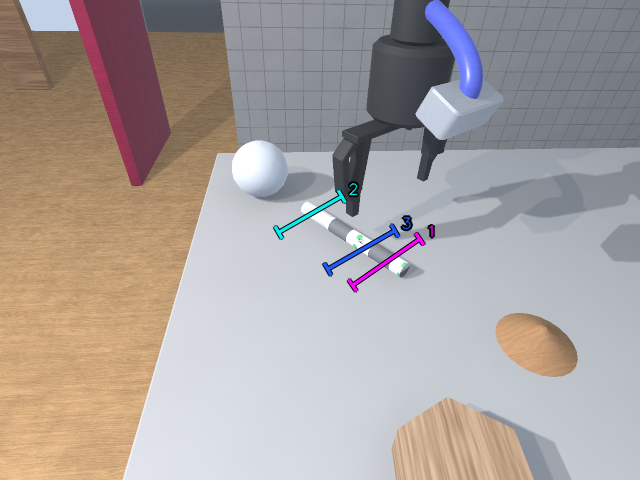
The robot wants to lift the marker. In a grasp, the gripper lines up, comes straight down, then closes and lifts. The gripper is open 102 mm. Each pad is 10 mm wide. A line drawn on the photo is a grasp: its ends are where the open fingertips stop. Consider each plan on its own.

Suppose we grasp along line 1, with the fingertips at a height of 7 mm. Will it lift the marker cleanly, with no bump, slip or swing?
Yes

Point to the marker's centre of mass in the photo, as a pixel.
(350, 235)

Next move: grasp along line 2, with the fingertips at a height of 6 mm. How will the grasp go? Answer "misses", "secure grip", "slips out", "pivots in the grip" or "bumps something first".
secure grip
